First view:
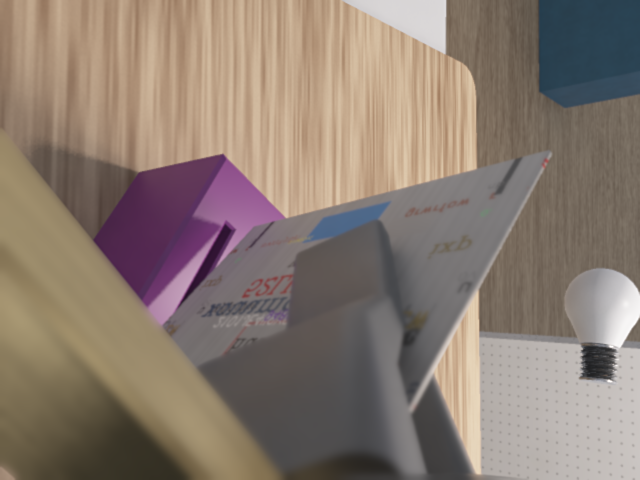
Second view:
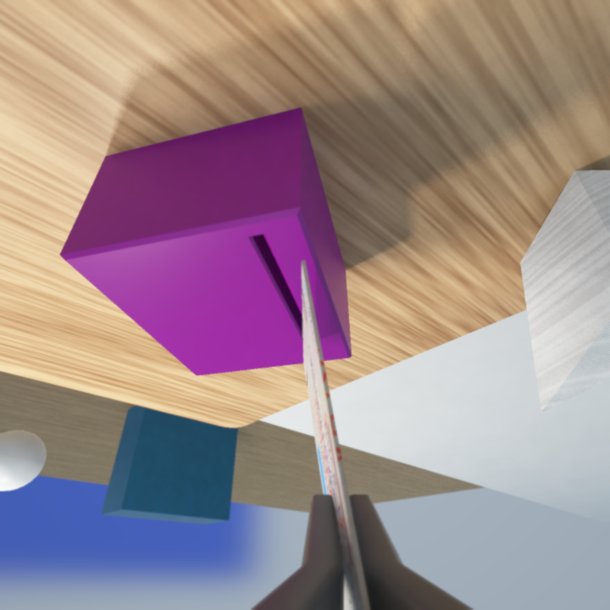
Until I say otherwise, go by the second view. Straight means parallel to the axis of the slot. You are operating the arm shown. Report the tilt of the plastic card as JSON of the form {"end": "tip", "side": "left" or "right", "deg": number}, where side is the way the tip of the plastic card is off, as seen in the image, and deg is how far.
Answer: {"end": "tip", "side": "left", "deg": 8}

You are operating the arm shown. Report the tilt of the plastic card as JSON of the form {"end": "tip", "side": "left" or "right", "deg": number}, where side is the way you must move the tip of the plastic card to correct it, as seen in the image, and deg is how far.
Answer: {"end": "tip", "side": "right", "deg": 8}

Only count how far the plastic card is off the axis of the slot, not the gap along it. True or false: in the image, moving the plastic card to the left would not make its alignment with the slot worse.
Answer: True

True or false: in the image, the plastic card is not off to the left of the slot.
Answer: True

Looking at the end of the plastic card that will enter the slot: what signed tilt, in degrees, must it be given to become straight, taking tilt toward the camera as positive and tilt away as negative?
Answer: 2°

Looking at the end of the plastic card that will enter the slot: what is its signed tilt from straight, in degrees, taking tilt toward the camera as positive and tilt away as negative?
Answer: -2°

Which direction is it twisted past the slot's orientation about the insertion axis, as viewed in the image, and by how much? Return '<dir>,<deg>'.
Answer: clockwise,14

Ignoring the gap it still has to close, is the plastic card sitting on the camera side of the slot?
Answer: No

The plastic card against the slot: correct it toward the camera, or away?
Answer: toward the camera

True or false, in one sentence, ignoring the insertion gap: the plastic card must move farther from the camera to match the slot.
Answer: False, it must not move farther from the camera.
